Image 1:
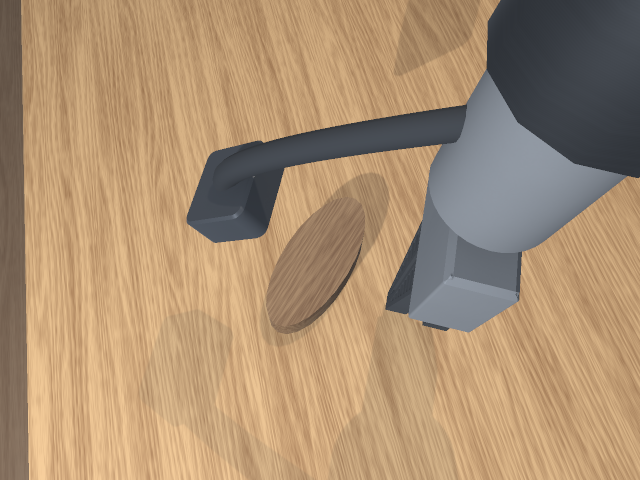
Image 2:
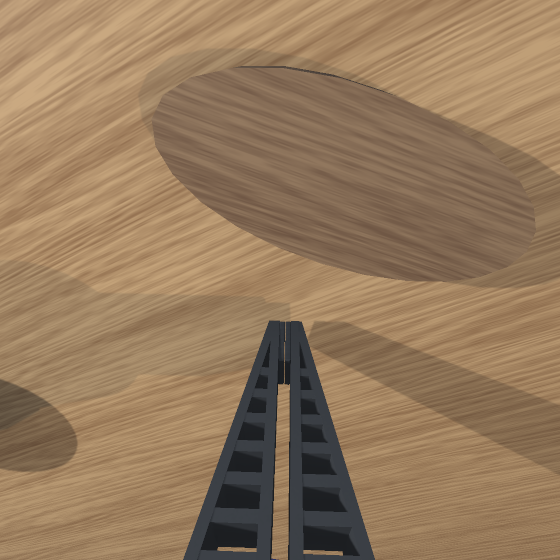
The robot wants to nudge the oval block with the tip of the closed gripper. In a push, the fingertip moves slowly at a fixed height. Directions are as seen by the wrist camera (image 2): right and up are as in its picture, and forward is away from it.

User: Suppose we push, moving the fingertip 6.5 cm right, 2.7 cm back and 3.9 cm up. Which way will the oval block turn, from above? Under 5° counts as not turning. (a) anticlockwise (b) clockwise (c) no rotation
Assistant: a

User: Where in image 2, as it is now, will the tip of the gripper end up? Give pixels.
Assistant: (473, 232)

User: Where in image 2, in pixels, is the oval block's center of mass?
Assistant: (350, 180)

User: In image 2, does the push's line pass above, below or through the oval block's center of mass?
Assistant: Below it

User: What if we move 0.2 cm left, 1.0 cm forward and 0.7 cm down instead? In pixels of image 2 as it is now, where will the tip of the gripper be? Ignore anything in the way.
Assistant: (280, 346)

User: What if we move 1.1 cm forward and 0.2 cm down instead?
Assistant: (284, 334)
